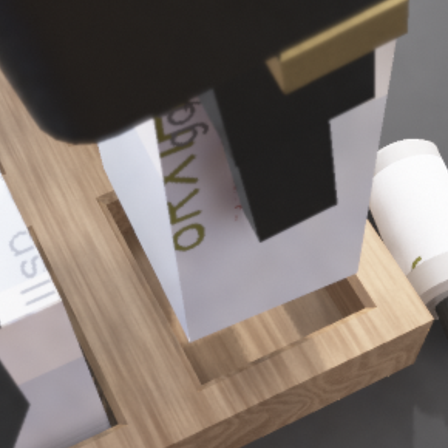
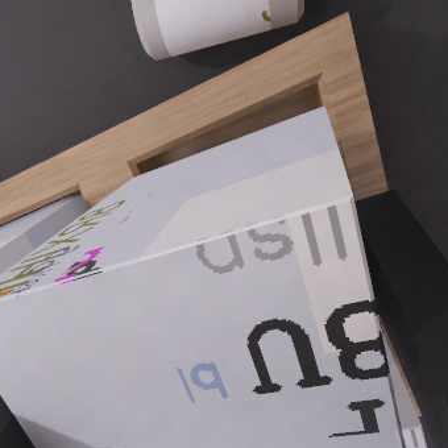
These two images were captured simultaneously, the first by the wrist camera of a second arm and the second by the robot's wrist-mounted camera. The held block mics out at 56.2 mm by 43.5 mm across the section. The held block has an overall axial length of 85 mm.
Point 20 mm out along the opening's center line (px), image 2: (241, 216)
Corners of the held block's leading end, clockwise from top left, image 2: (132, 177), (324, 105), (358, 259), (183, 301)
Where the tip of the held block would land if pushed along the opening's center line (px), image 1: (226, 252)

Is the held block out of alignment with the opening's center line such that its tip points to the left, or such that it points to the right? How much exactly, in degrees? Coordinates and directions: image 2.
Right, 4 deg

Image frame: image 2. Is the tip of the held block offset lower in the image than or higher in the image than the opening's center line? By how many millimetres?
Lower, 1.4 mm
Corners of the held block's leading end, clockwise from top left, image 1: (104, 169), (256, 111), (357, 273), (189, 343)
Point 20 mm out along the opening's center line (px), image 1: (231, 209)

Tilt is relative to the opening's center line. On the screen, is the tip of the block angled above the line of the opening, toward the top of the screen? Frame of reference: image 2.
Yes
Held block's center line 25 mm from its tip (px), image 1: (220, 153)
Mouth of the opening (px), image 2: (245, 199)

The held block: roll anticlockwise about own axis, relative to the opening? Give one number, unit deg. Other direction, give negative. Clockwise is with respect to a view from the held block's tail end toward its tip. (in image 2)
-2

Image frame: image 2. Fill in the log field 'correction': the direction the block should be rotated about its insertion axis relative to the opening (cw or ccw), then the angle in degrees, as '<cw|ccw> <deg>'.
ccw 2
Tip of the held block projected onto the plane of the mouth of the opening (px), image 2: (246, 203)
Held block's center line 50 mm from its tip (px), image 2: (215, 293)
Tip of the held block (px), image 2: (243, 218)
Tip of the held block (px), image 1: (225, 219)
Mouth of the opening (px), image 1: (231, 250)

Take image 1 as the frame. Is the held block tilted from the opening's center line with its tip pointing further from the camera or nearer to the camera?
Nearer

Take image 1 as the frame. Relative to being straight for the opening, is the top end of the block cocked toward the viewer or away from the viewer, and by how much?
Away from the viewer, 4°
